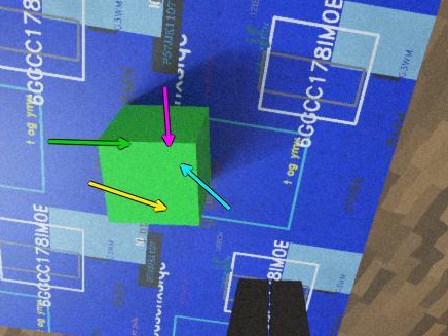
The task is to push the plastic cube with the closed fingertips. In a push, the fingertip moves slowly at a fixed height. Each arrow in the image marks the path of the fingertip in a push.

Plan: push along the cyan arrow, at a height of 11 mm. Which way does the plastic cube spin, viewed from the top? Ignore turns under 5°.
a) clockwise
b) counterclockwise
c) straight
c
